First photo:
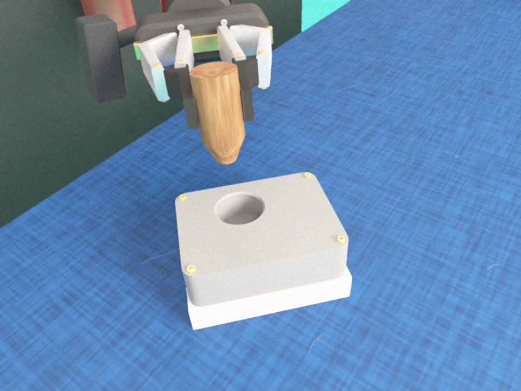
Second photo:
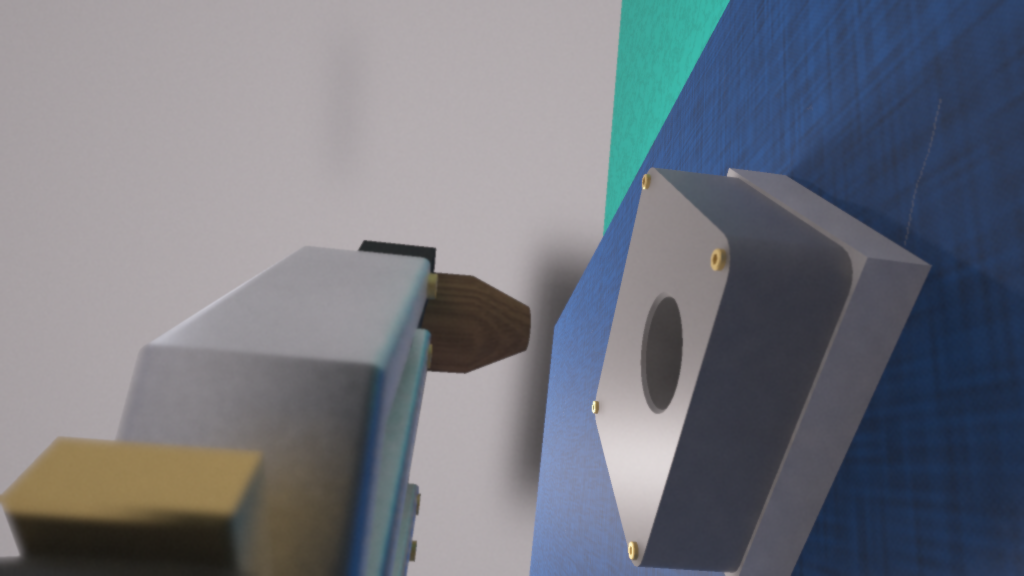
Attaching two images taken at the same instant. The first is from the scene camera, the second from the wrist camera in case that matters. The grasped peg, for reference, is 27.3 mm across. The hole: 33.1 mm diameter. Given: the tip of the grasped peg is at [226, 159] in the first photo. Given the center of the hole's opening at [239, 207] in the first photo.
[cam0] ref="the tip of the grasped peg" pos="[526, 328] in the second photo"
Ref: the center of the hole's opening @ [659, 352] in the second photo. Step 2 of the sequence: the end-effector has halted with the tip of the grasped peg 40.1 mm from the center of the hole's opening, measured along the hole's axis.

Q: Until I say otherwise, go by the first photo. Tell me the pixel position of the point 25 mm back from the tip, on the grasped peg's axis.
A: [221, 123]
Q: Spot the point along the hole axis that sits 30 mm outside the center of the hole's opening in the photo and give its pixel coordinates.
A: [235, 172]
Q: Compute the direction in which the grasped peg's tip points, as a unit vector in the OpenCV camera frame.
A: [0.09, 0.82, 0.56]
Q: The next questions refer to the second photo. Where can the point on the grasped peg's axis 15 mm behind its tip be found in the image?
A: [473, 324]
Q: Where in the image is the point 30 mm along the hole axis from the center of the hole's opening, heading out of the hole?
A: [558, 342]
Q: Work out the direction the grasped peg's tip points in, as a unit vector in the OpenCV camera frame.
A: [0.99, 0.08, 0.15]
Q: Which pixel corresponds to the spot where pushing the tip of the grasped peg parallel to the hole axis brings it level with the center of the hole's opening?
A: [665, 341]
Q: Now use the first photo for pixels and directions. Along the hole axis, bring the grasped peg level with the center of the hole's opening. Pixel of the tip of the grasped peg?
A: [232, 207]
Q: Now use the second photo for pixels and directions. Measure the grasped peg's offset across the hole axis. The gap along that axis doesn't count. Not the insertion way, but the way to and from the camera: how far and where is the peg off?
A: 4 mm too close to the camera
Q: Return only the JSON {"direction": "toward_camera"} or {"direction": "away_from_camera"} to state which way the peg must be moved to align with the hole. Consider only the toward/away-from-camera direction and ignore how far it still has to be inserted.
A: {"direction": "away_from_camera"}
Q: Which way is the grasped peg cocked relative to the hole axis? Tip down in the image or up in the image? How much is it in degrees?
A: 1 deg up
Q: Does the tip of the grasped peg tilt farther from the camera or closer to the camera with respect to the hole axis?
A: farther
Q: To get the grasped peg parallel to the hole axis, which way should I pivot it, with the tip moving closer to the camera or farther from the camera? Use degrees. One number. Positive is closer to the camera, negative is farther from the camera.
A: 4
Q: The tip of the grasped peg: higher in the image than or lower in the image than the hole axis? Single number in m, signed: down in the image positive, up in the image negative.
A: -0.003
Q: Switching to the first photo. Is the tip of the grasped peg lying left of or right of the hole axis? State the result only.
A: left
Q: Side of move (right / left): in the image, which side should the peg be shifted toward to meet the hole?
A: Right
